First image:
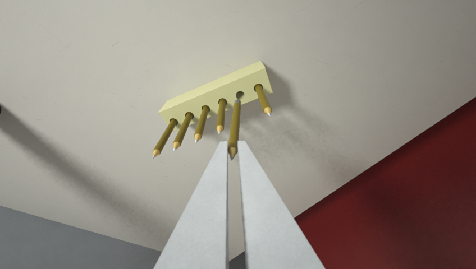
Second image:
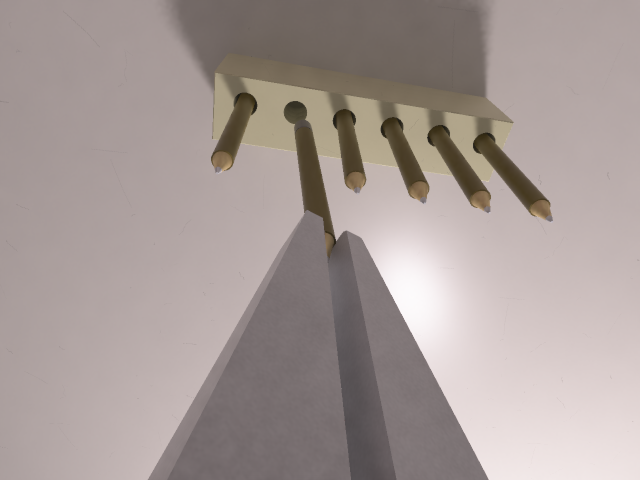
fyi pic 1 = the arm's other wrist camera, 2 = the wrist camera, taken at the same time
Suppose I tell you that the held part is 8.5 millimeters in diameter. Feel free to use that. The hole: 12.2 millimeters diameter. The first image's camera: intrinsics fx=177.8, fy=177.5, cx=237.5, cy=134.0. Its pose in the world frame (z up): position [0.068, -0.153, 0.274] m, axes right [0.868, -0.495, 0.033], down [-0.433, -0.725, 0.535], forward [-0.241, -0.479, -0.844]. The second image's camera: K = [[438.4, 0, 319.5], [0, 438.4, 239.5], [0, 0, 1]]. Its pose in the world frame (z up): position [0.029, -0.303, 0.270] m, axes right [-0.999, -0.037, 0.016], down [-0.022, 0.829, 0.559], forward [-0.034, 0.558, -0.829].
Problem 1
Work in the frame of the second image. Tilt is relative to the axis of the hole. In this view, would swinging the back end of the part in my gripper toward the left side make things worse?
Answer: No
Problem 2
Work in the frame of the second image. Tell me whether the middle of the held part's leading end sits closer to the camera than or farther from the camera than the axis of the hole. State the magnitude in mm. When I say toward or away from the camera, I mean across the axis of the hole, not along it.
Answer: 0 mm
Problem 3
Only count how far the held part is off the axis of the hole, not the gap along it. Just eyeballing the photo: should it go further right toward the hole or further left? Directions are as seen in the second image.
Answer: It should go further left.
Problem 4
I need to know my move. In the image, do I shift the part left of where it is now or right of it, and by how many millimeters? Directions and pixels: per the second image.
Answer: Left of it, 4 mm
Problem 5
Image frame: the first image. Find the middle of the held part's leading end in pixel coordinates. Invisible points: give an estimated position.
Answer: (237, 102)
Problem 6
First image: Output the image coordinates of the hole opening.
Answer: (240, 95)
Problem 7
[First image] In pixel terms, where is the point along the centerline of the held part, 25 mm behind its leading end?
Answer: (236, 111)
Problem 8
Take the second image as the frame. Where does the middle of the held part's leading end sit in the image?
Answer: (302, 127)
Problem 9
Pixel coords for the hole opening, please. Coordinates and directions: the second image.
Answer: (295, 112)
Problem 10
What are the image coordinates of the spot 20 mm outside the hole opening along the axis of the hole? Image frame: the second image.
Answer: (294, 126)
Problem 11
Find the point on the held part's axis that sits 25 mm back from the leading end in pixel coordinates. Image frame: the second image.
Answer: (306, 148)
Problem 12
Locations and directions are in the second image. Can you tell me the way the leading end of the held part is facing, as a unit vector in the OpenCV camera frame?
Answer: [-0.09, -0.57, 0.82]
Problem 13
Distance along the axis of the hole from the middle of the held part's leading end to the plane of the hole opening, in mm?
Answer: 20 mm
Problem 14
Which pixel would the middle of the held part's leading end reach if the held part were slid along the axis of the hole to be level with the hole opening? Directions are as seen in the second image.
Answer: (303, 114)
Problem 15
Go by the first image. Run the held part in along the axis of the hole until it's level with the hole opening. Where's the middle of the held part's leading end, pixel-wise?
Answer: (237, 96)
